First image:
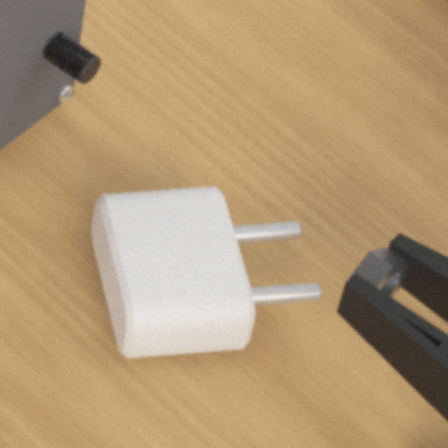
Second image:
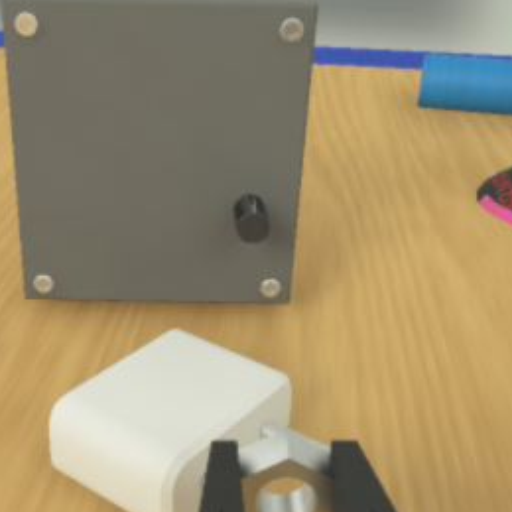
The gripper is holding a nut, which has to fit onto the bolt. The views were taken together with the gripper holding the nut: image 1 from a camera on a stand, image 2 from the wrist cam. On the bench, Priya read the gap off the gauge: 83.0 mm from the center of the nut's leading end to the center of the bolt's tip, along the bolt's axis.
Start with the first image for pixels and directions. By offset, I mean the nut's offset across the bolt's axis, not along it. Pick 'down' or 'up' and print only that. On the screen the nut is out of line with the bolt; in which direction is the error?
down
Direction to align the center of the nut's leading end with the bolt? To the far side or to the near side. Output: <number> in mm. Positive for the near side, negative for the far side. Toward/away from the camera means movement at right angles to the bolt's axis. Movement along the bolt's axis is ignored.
0
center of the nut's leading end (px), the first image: (363, 272)
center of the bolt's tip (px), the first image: (91, 71)
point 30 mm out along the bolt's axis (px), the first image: (188, 137)
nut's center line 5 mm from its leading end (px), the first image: (381, 284)
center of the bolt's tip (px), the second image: (253, 228)
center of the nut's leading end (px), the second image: (280, 471)
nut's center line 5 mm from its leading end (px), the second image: (284, 493)
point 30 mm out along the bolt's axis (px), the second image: (264, 289)
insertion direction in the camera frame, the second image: [0.00, -0.48, 0.88]
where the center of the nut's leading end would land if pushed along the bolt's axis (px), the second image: (243, 234)
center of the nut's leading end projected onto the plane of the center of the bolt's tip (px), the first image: (84, 79)
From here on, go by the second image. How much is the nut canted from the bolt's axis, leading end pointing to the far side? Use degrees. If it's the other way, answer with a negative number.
3
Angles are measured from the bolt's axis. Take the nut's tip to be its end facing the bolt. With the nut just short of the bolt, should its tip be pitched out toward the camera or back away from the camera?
Out toward the camera
